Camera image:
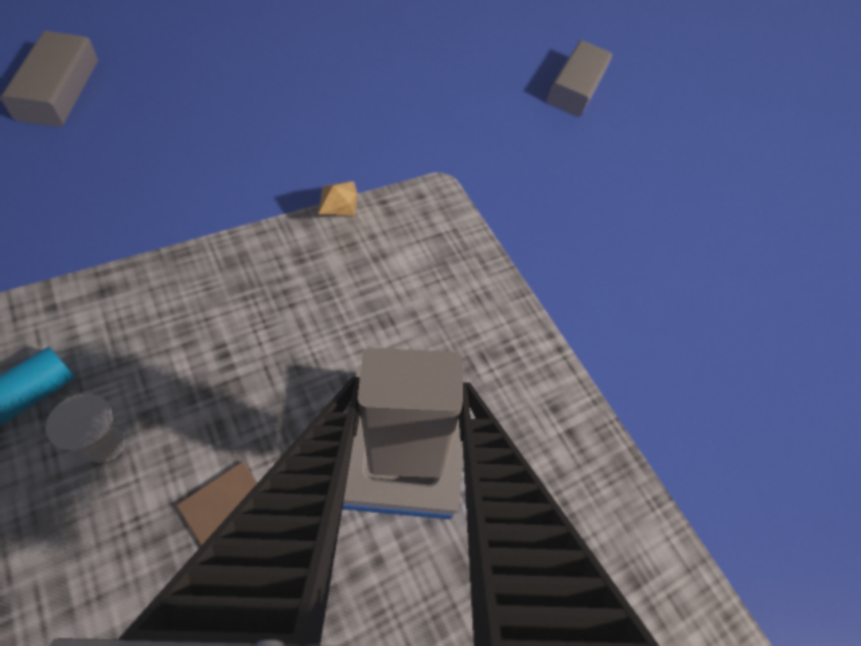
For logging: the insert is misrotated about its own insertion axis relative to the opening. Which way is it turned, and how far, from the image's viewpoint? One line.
counterclockwise 2 degrees
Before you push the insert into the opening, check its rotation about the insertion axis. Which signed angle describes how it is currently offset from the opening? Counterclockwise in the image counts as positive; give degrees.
+2°
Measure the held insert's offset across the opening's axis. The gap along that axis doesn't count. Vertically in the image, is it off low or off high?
Low
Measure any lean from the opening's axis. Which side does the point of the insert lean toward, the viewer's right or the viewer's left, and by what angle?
The viewer's right, 4°
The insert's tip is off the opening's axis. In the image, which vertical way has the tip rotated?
Down
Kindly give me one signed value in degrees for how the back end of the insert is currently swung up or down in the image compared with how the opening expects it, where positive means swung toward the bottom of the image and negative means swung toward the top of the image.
-8°
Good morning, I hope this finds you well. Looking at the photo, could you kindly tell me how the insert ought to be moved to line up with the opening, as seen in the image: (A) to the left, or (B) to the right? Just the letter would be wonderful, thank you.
B
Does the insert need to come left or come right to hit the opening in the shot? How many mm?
Right, 1 mm
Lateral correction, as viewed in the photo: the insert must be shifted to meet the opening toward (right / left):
Right
